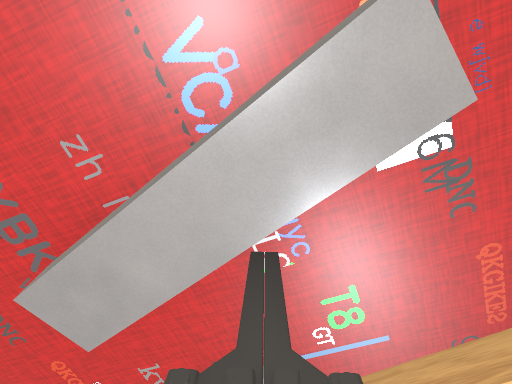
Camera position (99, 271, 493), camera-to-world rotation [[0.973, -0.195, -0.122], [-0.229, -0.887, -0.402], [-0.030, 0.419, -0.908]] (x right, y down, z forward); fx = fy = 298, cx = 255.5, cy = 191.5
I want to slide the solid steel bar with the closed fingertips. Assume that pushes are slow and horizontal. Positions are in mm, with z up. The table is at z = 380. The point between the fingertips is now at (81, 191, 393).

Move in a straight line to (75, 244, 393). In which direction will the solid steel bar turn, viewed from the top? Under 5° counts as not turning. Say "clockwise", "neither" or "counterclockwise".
counterclockwise
